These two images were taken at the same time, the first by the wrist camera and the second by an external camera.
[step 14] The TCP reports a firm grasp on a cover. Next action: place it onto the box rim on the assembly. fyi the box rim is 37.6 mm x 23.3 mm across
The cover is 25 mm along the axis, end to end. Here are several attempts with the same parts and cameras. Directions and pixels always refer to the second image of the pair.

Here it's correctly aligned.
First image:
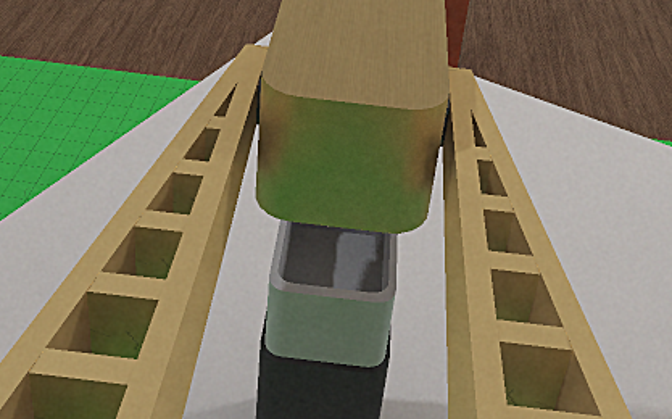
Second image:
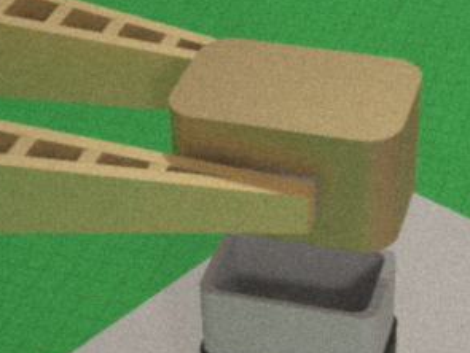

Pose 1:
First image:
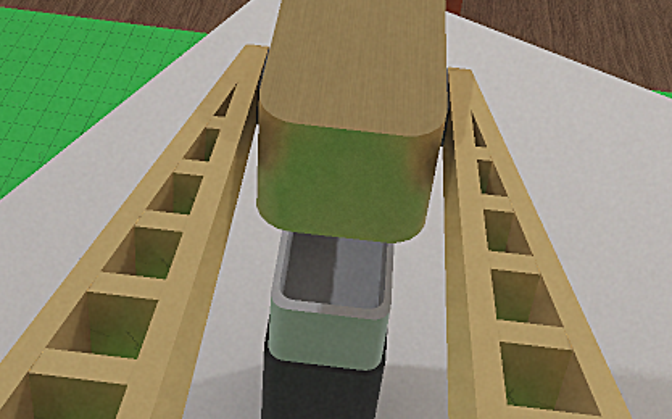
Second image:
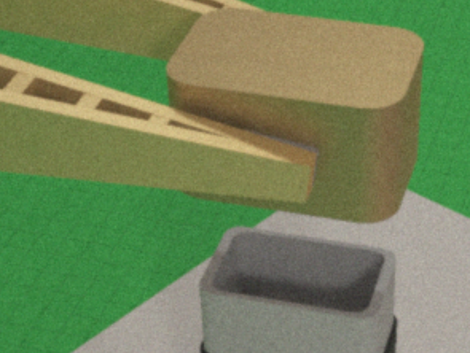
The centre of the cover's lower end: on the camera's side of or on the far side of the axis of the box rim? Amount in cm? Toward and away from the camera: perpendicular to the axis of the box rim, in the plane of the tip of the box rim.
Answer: 0.00 cm
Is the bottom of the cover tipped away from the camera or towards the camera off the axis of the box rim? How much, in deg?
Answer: Towards, 0.1°

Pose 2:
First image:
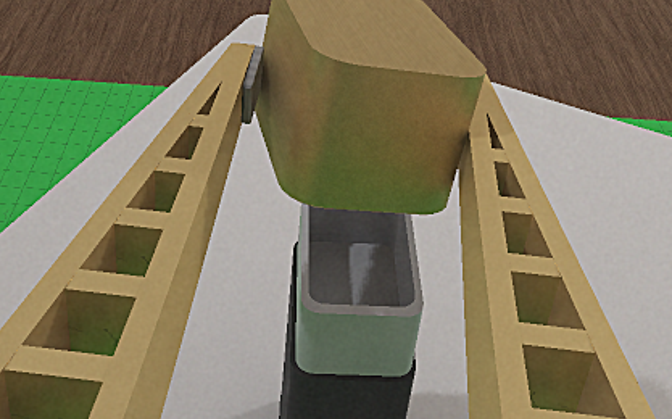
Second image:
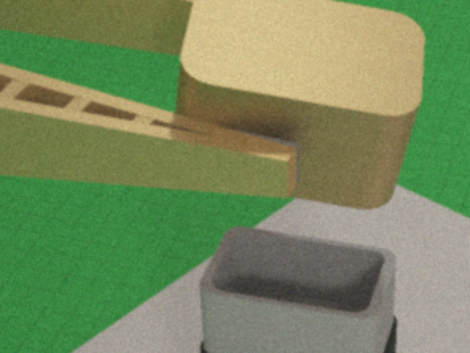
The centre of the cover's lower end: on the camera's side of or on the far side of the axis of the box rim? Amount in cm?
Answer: Far side, 0.67 cm
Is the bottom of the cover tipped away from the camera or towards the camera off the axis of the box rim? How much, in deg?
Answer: Away, 10.7°
